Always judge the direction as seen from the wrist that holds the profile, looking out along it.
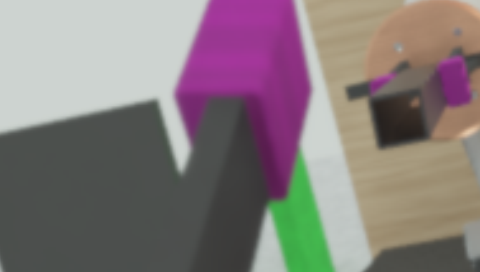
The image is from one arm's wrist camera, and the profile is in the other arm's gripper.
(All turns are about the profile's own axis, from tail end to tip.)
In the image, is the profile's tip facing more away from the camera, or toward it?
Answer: Toward
